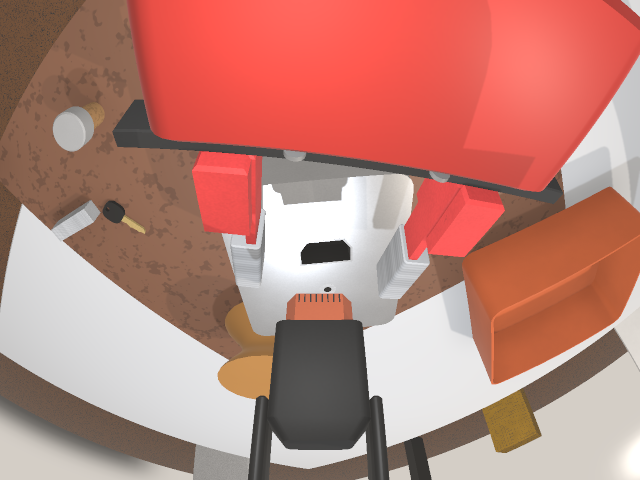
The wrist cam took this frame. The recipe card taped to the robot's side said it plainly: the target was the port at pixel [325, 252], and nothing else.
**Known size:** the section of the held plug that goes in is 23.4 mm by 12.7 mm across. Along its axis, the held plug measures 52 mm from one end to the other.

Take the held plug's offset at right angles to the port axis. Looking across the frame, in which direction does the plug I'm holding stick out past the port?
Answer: To the left.
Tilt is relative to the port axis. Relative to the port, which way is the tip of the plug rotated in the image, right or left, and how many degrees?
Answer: Right, 4.5 degrees
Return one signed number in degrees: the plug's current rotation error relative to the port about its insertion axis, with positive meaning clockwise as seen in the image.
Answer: 3.0
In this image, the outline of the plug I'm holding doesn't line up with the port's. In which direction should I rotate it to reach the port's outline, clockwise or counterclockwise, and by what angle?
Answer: Counterclockwise, 3.0°.
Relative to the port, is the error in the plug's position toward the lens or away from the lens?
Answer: Toward the lens
